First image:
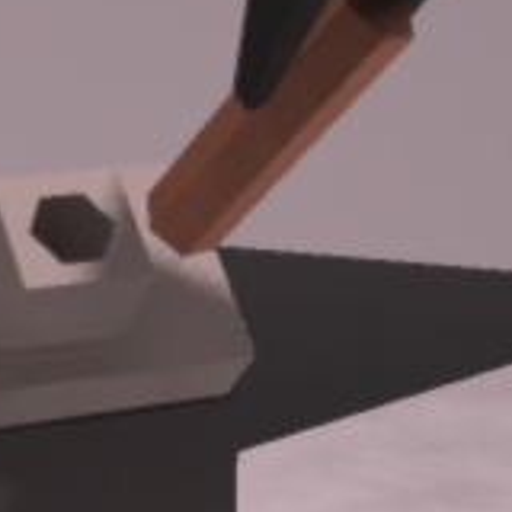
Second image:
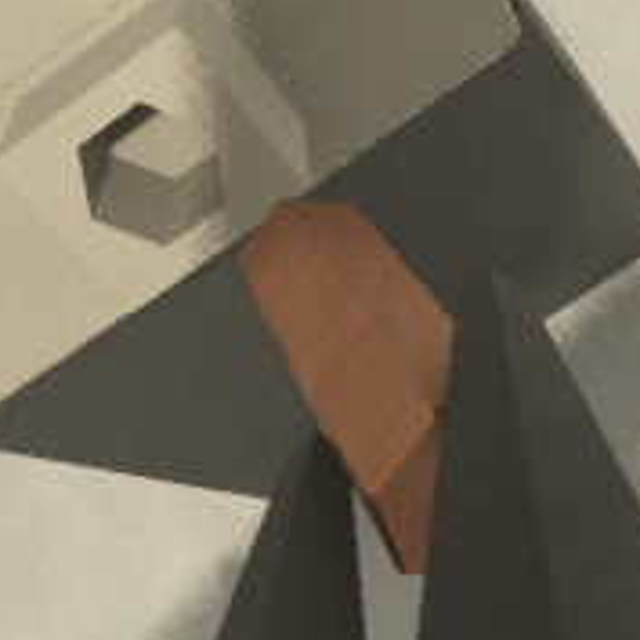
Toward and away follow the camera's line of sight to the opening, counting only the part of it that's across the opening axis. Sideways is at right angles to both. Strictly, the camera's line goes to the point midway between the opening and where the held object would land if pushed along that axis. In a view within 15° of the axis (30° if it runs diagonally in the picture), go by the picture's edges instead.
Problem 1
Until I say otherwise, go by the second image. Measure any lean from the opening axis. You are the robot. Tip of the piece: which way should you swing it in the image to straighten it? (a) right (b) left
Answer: a
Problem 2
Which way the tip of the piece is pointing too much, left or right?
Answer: It points too much to the left.
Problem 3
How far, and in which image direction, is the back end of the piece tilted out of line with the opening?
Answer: 11° to the right
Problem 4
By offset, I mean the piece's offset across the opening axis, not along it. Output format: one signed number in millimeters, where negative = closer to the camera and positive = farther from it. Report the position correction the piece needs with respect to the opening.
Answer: -1.8
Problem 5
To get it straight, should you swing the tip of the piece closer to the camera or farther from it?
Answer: closer
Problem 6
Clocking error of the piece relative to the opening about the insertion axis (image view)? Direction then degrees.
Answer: CCW 14 deg
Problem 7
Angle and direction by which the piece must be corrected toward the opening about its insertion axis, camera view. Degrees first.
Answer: 14° clockwise
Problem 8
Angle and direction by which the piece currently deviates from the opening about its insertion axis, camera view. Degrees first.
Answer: 14° counterclockwise
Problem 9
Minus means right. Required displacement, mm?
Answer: 17.8 mm
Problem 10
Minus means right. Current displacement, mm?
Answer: -17.8 mm
